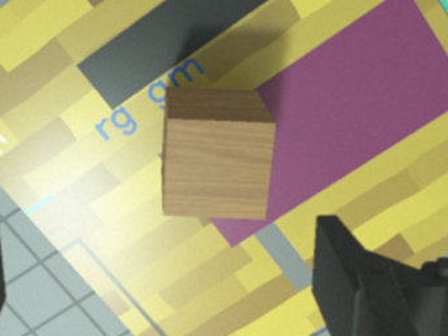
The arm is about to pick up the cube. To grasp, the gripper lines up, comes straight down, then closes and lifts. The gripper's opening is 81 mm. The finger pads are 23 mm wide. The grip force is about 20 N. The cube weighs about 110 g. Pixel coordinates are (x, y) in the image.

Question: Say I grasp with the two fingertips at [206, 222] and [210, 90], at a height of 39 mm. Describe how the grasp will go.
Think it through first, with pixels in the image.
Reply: Way in: clear.
The fingers overlap it by 17 mm from their tips.
Width at the pads: 56 mm
Once gripped, the pads press on it head-on.
Weight: about 110 g
Center of mass: [212, 149], 3 mm horizontally from the middle of where it's gripped
The pads can hold that.
Answer: It's held firmly, and lifts cleanly.
